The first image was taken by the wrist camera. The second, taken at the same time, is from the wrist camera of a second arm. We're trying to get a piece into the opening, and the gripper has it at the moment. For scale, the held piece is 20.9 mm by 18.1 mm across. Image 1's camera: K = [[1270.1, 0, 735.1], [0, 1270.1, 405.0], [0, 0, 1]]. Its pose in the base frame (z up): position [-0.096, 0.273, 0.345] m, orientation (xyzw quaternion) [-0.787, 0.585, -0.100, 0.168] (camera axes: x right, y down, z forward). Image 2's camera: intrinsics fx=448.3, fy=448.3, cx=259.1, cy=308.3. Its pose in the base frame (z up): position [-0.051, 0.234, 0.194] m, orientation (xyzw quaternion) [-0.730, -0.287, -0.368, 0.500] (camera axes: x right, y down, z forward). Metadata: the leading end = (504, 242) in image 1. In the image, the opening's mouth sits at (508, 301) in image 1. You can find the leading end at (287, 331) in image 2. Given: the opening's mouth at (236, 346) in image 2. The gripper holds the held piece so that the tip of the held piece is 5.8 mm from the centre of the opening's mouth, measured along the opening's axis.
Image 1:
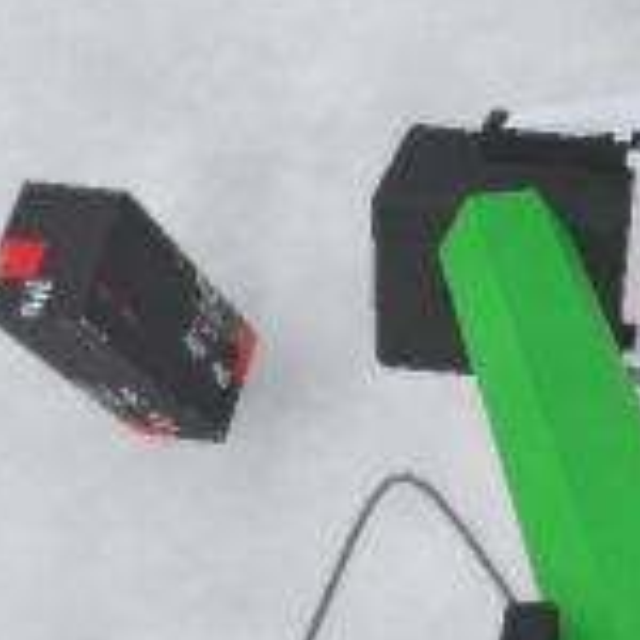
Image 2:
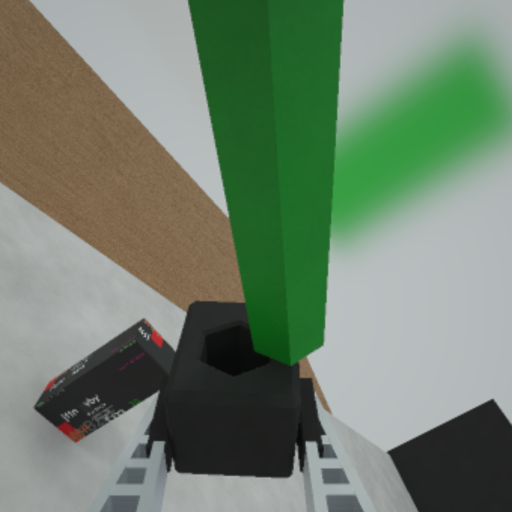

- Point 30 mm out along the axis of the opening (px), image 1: (483, 396)
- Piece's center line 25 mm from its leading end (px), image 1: (537, 333)
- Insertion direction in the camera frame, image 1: [-0.03, -0.54, 0.84]
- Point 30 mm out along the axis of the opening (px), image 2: (235, 249)
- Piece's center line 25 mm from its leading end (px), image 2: (283, 270)
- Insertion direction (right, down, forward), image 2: [-0.02, 0.80, 0.60]
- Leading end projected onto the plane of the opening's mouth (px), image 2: (286, 347)
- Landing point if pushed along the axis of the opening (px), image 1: (509, 227)

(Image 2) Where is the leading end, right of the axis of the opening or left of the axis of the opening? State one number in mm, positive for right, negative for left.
13.7

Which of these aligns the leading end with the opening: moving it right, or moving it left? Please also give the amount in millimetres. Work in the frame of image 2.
13.7 mm left

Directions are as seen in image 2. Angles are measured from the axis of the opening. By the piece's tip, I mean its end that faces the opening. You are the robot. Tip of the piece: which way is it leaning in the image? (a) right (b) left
a

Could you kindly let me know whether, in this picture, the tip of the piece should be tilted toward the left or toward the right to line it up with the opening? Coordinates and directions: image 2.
The tip should be tilted toward the left.

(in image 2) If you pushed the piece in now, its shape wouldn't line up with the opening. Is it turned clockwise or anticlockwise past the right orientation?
It's turned anticlockwise past it.

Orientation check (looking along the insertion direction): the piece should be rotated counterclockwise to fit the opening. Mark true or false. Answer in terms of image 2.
False

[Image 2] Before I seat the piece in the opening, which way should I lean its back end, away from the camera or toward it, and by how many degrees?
Away from the camera, by 18 degrees.

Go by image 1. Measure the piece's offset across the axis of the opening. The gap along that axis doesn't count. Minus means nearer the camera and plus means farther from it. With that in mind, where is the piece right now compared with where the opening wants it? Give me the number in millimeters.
-13.3 mm

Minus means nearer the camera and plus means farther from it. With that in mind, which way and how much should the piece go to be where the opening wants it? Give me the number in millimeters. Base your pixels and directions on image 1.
+13.3 mm
